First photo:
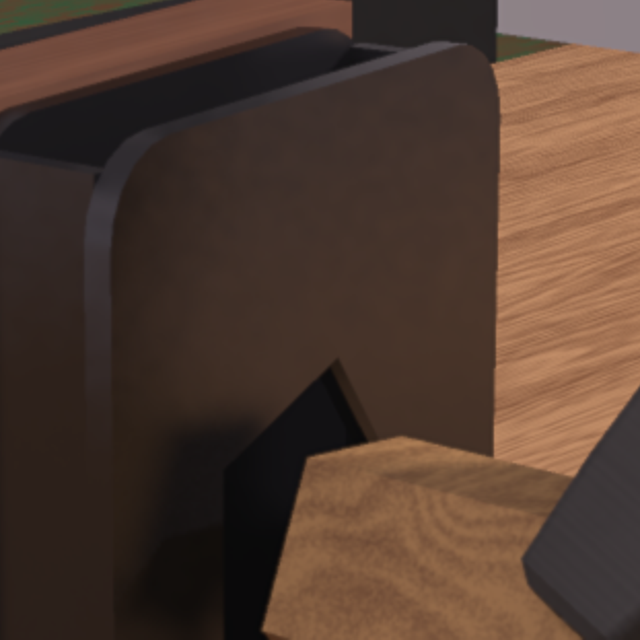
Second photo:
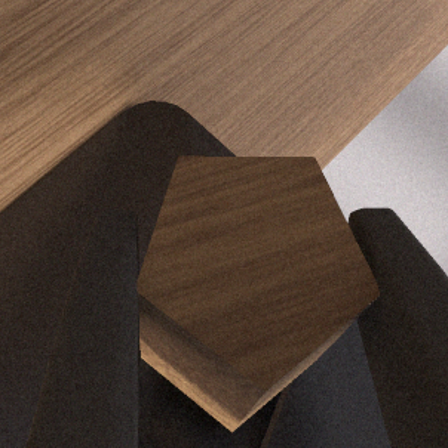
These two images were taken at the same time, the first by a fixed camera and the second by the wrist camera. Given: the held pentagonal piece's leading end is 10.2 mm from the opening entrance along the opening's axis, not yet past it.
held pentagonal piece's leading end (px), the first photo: [345, 562]
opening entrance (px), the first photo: [306, 529]
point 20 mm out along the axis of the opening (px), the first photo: [444, 567]
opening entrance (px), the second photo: [200, 362]
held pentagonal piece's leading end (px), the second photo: [226, 329]
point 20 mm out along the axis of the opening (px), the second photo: [205, 343]
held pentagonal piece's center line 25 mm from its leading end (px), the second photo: [237, 297]
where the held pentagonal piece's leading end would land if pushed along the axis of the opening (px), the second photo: [222, 339]
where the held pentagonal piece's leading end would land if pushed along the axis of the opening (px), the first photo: [275, 543]

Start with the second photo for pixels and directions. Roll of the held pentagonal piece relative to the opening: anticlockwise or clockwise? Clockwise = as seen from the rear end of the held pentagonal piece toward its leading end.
clockwise

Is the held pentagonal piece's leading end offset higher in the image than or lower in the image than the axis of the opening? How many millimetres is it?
higher, 4.5 mm

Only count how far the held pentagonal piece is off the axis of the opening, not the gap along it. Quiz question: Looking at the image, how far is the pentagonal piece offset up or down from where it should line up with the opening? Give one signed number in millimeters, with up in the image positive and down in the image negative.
+4.5 mm

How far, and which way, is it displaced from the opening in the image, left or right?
5.2 mm right

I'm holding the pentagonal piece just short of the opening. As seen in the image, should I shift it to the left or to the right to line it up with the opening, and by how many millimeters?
To the left, 5.2 mm

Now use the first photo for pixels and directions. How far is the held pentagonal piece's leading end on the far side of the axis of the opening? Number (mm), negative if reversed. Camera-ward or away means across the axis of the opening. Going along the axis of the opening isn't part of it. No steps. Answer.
-6.3

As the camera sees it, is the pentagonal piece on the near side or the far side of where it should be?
the near side
